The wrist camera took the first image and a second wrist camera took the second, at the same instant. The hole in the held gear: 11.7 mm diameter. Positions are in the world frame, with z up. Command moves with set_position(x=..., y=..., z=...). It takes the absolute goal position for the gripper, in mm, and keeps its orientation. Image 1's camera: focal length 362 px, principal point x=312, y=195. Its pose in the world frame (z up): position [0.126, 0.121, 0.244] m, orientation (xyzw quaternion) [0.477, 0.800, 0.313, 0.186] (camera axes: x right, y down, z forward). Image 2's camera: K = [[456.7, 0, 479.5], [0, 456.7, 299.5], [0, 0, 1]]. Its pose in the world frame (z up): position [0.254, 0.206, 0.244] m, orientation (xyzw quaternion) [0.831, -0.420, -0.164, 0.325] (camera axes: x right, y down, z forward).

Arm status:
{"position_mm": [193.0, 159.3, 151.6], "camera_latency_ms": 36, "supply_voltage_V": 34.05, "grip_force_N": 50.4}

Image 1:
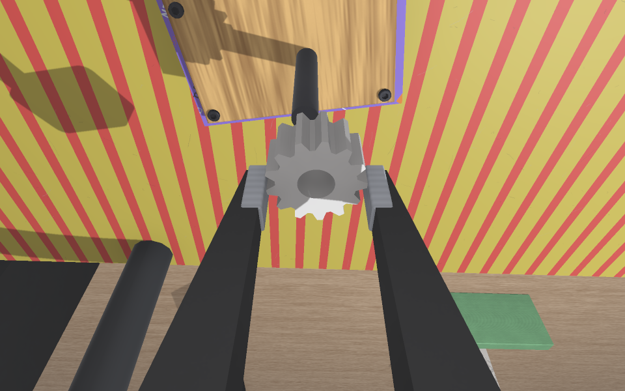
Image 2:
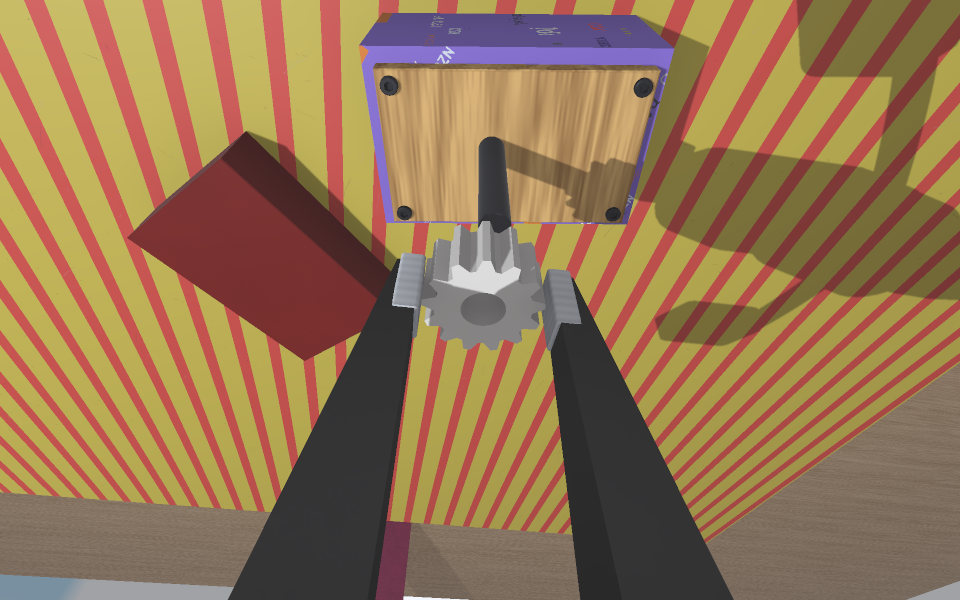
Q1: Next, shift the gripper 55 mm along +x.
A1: set_position(x=248.0, y=159.3, z=151.6)
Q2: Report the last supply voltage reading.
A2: 34.05 V
